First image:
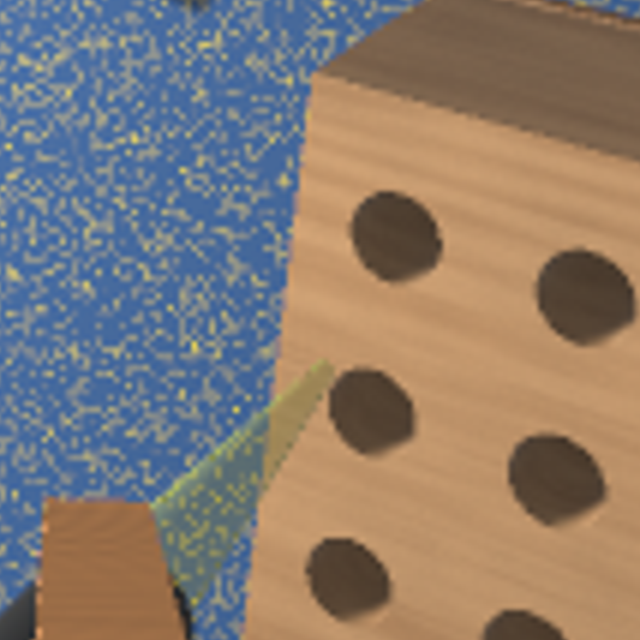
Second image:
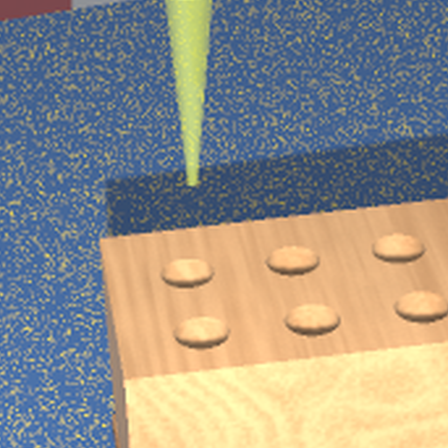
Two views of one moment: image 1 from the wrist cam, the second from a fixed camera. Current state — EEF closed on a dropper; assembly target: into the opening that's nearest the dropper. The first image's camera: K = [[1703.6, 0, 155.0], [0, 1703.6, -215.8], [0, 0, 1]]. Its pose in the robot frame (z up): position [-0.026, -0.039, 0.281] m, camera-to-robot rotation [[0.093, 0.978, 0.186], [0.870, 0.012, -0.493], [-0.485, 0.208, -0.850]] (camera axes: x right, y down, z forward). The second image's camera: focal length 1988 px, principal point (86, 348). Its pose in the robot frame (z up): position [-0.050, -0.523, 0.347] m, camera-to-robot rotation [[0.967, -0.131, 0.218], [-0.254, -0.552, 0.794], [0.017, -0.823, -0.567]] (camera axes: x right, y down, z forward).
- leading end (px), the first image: (327, 368)
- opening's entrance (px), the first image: (395, 238)
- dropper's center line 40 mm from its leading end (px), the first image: (182, 540)
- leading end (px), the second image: (192, 183)
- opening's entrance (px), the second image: (201, 333)
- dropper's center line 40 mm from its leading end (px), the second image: (189, 32)
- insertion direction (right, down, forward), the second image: [0.08, 0.82, 0.57]
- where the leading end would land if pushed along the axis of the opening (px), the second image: (200, 319)
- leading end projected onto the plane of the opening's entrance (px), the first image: (435, 254)
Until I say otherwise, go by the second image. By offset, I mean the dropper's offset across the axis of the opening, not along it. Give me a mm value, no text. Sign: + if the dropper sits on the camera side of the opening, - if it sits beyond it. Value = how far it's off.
-6.2
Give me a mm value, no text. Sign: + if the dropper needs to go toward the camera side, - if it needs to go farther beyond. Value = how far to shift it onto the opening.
6.2
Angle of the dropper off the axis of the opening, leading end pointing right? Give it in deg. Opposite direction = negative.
-2
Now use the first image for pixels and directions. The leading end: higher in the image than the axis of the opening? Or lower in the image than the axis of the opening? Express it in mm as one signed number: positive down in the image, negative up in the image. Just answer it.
1.1
